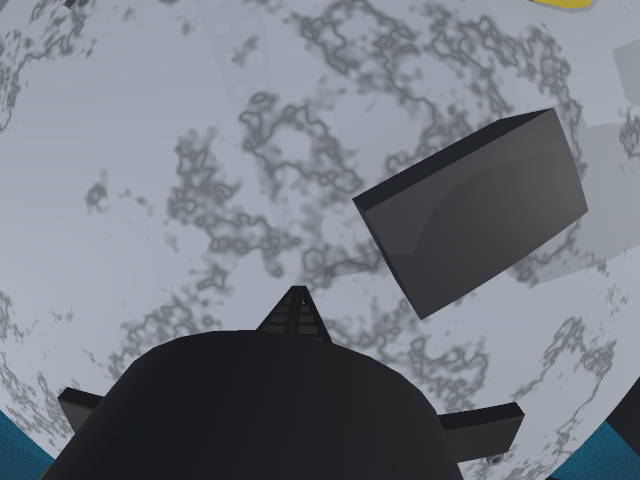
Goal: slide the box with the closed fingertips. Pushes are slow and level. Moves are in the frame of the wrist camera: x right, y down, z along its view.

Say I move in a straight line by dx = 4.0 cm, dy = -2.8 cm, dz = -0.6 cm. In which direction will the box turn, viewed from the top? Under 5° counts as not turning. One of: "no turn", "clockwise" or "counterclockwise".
no turn
